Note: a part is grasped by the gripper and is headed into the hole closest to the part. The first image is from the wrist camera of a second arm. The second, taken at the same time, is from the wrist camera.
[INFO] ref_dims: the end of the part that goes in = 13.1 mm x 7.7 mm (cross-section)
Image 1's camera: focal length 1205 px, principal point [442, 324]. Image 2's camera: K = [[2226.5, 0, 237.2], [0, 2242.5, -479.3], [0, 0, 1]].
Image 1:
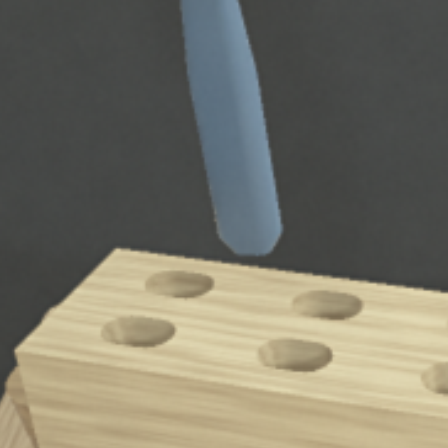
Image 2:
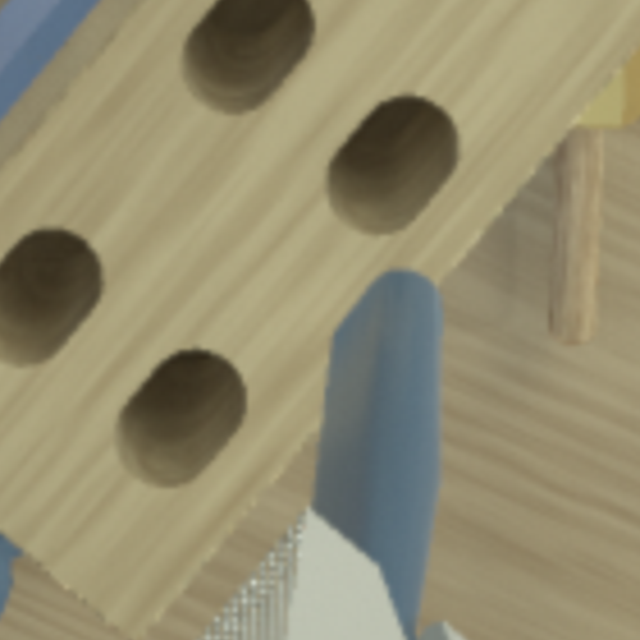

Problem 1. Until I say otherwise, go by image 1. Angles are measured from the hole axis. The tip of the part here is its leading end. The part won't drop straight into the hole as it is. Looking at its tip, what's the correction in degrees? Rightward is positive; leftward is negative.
-3°
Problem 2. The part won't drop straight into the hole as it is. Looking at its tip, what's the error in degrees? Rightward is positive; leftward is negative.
+3°
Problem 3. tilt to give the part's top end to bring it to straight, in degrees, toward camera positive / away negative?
+2°
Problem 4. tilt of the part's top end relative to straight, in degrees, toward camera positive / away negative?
-2°
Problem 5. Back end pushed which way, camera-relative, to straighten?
Toward the camera.
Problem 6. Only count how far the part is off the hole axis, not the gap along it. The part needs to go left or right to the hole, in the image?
Right
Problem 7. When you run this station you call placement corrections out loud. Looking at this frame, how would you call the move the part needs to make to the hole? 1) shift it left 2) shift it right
2
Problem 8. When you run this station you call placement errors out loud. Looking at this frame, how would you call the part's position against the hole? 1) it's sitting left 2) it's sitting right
1
